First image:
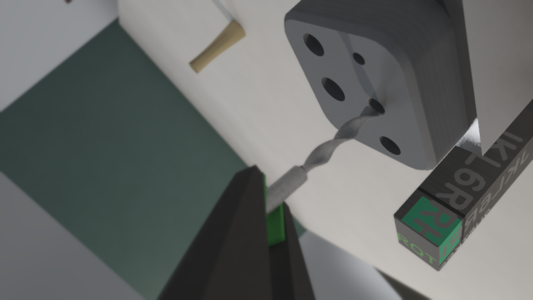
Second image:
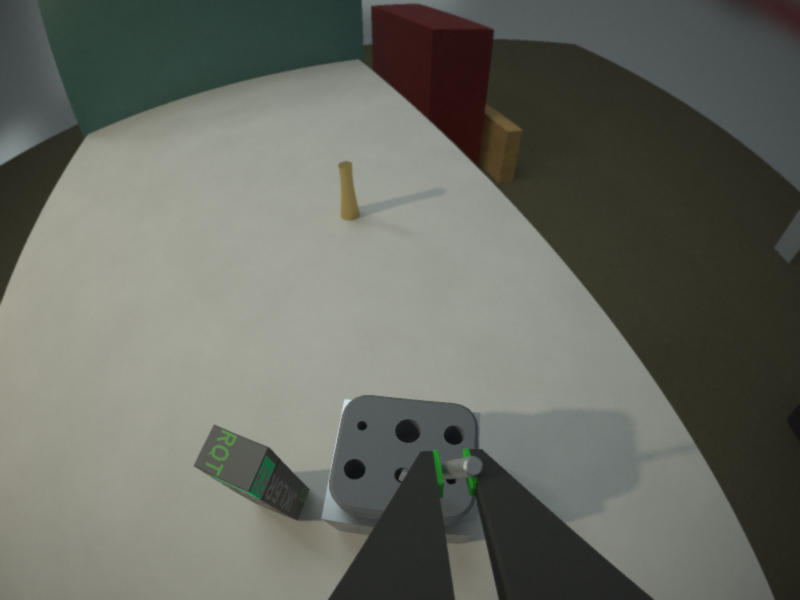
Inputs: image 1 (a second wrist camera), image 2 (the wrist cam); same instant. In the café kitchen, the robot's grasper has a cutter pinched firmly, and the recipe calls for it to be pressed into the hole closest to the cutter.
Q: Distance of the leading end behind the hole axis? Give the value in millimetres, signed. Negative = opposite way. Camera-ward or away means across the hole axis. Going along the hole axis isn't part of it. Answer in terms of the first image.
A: -0.6
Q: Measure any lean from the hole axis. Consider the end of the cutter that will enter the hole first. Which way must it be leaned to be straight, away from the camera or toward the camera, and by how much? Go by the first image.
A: Toward the camera, 19°
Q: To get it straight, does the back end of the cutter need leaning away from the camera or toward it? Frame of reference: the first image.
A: Away from the camera
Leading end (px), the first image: (372, 111)
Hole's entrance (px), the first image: (375, 106)
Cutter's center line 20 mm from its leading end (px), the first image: (333, 145)
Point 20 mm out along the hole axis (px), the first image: (333, 150)
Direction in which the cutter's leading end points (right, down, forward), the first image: [0.68, -0.53, 0.50]
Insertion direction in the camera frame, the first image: [0.70, -0.69, 0.19]
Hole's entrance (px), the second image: (402, 475)
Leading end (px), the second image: (403, 475)
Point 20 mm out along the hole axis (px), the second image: (403, 461)
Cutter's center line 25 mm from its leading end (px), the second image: (424, 472)
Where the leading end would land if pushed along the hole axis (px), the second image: (403, 476)
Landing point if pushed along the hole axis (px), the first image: (377, 106)
